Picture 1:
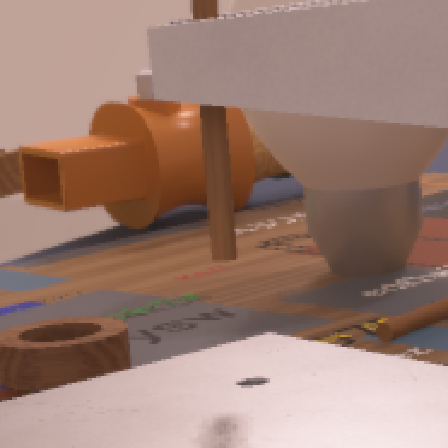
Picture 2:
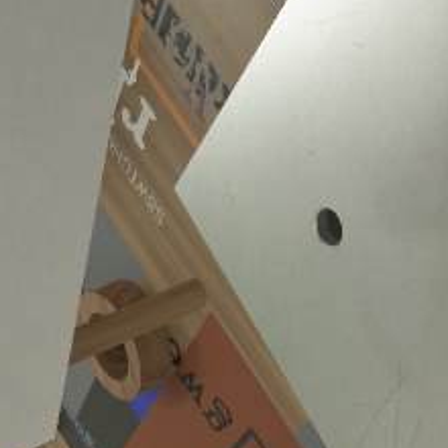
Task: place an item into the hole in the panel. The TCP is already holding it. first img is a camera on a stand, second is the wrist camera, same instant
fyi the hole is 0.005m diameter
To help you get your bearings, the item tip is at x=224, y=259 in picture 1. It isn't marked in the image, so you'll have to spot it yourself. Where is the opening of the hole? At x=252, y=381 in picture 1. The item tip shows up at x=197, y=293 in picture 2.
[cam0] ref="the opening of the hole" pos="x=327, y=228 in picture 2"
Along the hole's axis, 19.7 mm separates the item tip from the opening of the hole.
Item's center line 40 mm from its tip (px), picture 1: x=204, y=9
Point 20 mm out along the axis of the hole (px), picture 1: x=241, y=260
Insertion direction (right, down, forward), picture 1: [0.06, 0.97, 0.22]
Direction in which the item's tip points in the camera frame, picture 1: [0.04, 0.98, 0.21]
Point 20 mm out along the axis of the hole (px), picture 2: x=212, y=279
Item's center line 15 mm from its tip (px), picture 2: x=104, y=333
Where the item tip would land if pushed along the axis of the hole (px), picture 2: x=307, y=244
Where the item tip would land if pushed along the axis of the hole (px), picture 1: x=235, y=377

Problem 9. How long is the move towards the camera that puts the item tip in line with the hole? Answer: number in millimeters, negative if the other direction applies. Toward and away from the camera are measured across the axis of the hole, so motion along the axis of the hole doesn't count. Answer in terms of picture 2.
5

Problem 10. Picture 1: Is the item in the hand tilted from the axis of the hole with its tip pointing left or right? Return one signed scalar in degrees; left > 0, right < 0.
1

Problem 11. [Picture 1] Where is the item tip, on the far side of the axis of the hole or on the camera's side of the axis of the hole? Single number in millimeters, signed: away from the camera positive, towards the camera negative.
4
